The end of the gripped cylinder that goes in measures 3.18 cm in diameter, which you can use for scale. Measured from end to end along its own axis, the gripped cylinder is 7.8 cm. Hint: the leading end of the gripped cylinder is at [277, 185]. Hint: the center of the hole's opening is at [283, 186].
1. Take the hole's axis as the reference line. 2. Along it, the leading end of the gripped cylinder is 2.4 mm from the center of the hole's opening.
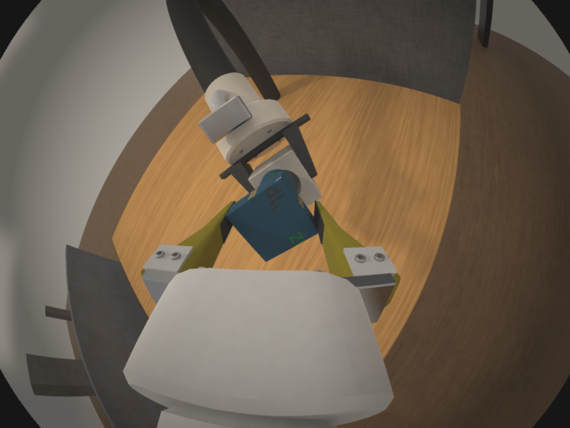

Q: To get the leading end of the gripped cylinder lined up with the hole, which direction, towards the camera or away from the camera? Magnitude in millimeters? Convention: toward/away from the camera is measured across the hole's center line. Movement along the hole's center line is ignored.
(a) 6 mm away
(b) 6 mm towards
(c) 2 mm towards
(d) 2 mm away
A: d
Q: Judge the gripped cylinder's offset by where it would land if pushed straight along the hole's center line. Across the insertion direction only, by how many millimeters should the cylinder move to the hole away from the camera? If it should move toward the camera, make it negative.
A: +2 mm
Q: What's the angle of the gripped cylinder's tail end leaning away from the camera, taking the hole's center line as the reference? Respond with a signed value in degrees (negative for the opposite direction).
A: 0
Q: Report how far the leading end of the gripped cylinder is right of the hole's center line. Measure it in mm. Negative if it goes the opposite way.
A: -6
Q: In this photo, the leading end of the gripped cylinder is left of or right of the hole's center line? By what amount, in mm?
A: left, 6 mm
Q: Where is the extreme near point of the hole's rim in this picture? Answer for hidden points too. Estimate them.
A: [285, 169]
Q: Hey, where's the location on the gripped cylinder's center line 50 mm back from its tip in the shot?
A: [274, 206]
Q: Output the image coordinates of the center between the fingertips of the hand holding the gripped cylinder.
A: [274, 208]
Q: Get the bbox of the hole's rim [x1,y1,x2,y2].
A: [266, 169, 301, 203]
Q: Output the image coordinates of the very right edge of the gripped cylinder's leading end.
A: [292, 186]
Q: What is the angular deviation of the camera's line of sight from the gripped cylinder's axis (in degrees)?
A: 17 deg
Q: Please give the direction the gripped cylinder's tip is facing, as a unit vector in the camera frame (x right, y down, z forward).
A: [0.00, -0.43, 0.90]
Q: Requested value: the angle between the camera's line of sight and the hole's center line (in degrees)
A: 18 deg
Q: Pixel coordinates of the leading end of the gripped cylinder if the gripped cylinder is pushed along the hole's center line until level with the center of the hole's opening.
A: [277, 184]
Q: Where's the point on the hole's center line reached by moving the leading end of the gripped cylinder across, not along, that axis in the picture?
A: [283, 187]
